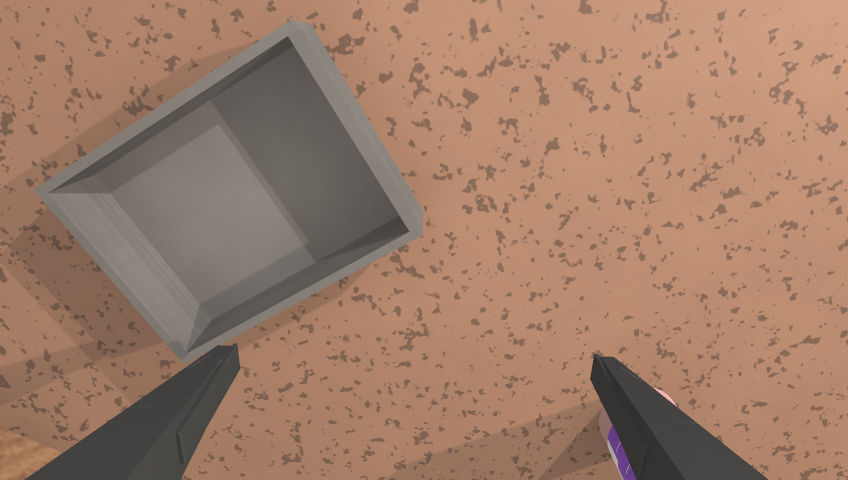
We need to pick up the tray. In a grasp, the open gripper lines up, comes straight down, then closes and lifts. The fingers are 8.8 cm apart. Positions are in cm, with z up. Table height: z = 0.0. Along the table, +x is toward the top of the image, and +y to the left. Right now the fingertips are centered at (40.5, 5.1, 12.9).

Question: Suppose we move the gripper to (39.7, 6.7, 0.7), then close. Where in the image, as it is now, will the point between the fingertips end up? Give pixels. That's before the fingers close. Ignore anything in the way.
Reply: (386, 229)

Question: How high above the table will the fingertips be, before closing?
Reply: 0.7 cm

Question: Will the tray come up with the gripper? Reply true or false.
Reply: true

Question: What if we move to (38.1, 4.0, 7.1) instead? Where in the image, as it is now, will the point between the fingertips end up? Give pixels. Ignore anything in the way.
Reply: (450, 326)

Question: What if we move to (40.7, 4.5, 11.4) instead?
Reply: (438, 324)

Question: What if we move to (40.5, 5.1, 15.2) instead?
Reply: (414, 421)

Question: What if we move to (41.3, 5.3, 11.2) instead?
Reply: (409, 300)
